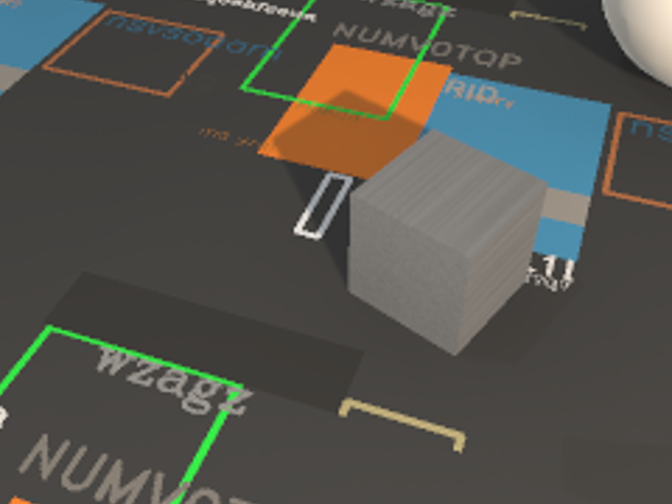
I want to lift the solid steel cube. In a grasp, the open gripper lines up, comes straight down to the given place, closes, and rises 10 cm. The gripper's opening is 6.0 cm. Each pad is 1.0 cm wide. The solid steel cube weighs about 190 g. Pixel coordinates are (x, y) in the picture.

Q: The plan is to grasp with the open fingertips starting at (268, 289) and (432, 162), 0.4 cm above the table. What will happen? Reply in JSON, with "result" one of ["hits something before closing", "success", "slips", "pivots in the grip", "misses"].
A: {"result": "misses"}
